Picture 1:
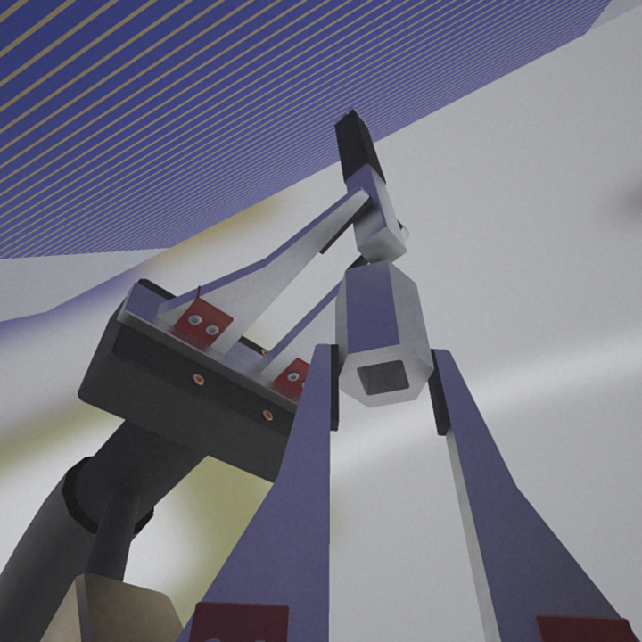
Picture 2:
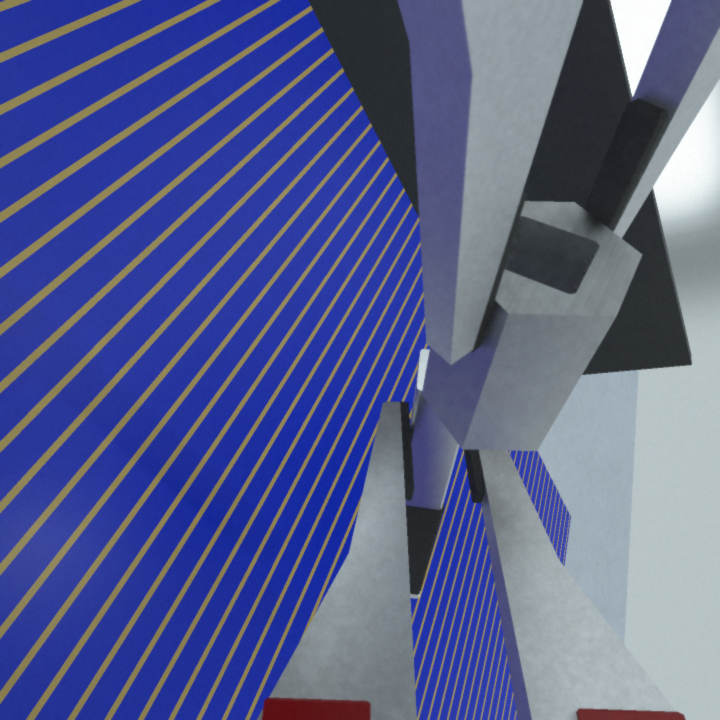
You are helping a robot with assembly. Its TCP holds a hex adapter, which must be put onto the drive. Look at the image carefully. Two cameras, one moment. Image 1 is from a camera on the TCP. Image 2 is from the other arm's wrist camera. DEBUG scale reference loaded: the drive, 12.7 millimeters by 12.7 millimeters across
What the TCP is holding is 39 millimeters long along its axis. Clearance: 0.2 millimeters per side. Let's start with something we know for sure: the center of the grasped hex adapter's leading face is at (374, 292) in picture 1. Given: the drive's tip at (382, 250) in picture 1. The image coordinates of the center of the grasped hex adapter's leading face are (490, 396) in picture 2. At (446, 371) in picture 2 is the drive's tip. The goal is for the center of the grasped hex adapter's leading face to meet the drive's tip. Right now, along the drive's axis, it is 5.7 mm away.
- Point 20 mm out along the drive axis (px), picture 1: (390, 284)
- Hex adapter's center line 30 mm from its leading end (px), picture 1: (381, 355)
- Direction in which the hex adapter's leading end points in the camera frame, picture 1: [0.02, -0.68, 0.73]
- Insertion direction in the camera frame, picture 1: [-0.03, -0.64, 0.77]
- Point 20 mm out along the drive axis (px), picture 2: (459, 307)
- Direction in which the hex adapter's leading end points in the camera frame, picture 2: [-0.01, 0.61, 0.79]
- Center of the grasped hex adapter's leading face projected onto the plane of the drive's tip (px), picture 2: (485, 412)
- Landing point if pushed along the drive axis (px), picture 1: (373, 283)
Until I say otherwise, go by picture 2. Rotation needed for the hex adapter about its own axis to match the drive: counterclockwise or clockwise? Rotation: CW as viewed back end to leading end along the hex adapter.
Counterclockwise
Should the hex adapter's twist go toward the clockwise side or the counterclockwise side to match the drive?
counterclockwise
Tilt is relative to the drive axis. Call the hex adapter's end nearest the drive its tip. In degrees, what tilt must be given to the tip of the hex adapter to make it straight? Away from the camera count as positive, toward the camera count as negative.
-4°
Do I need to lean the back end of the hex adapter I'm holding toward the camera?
No.
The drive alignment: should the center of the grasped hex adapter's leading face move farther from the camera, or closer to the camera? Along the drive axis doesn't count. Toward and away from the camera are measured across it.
Farther
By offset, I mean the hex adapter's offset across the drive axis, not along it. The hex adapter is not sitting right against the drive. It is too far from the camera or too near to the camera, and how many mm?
Too near to the camera, by 8.7 mm.
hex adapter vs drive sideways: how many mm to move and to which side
10.6 mm, left
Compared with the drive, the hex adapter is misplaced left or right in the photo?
Right
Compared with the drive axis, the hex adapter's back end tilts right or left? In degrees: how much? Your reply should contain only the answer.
Right, 1 degree
